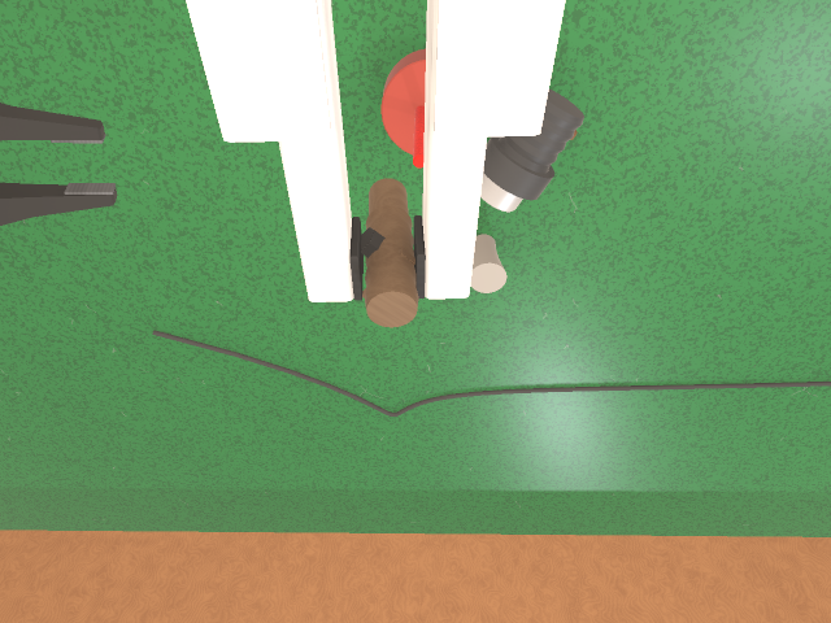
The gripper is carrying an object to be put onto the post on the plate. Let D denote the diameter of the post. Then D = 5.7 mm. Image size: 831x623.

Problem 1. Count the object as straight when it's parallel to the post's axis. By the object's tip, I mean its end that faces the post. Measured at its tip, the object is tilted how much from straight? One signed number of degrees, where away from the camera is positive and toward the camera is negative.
-3.9°
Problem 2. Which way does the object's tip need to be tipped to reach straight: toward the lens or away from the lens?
Away from the lens, by 3.9°.
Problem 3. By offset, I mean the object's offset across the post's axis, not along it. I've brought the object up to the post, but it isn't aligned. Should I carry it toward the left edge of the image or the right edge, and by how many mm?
The right edge, 11 mm
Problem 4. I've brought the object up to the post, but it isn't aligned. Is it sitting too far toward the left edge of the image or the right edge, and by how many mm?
The left edge, 11 mm
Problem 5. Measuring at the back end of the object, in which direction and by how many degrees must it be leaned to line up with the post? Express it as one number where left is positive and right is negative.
+4.4°
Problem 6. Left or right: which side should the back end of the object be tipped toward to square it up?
Left
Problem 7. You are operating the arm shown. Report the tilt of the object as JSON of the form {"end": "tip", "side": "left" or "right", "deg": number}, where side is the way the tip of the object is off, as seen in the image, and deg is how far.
{"end": "tip", "side": "left", "deg": 4.4}
